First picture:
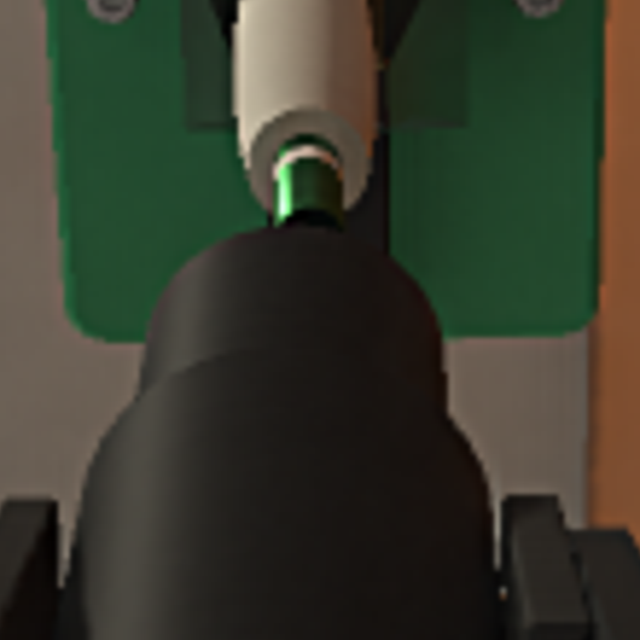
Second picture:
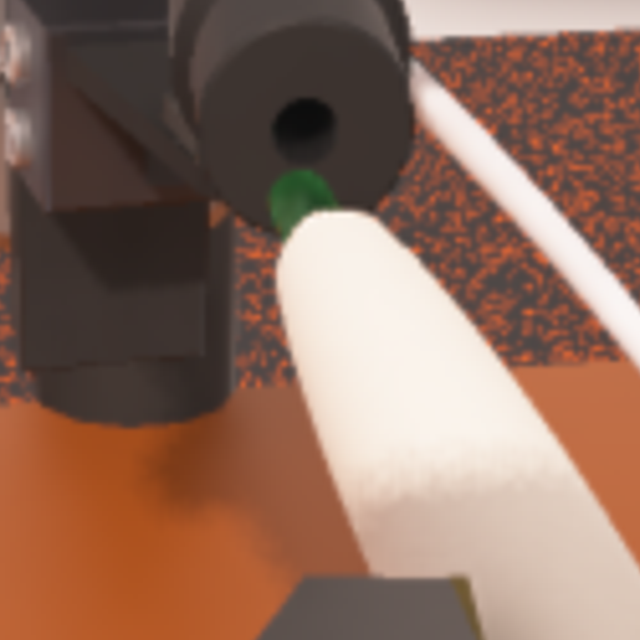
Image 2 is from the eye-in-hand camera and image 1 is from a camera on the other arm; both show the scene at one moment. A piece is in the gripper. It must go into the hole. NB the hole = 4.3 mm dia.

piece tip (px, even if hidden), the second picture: x=298, y=199
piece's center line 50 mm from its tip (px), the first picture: x=303, y=13
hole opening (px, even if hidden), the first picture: x=294, y=357
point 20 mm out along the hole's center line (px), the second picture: x=328, y=247
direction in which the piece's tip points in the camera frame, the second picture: [-0.10, -0.56, 0.82]
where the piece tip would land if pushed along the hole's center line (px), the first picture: x=305, y=336
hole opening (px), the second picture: x=305, y=131

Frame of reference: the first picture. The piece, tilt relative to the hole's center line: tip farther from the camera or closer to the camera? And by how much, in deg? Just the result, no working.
closer, 6.4 deg
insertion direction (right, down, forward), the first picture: [0.03, 0.28, -0.96]
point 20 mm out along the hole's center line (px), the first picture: x=303, y=185
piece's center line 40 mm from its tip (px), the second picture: x=460, y=500
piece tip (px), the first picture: x=309, y=238
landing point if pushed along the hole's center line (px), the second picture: x=287, y=140

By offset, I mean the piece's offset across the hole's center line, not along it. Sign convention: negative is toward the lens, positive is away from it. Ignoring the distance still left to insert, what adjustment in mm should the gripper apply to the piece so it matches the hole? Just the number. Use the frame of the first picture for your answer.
1

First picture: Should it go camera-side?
No.
